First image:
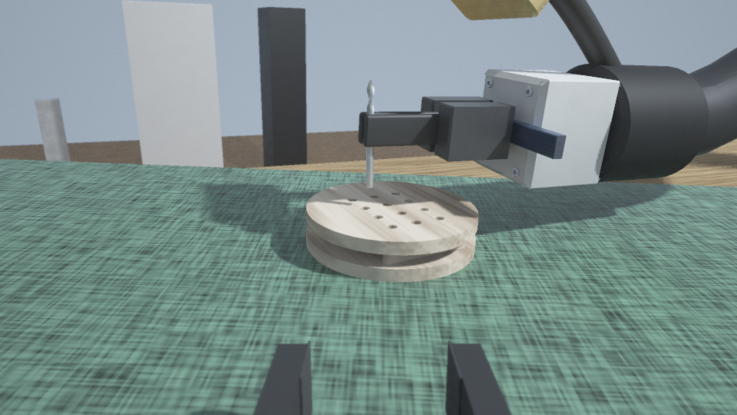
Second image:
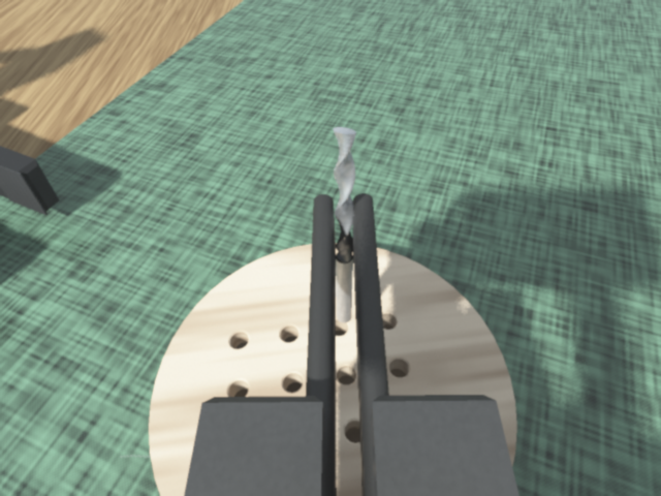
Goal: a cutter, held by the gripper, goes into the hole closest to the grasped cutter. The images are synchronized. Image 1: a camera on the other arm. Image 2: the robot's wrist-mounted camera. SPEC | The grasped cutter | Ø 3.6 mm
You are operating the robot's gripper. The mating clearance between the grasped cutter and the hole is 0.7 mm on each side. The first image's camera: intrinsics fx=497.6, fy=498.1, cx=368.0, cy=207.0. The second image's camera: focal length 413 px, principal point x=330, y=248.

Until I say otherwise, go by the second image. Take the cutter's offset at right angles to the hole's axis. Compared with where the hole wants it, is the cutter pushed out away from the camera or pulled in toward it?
Pulled in
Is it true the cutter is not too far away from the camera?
Yes
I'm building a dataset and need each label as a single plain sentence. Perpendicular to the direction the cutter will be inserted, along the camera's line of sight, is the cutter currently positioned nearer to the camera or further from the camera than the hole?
It is positioned nearer to the camera.
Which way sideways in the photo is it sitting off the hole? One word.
right
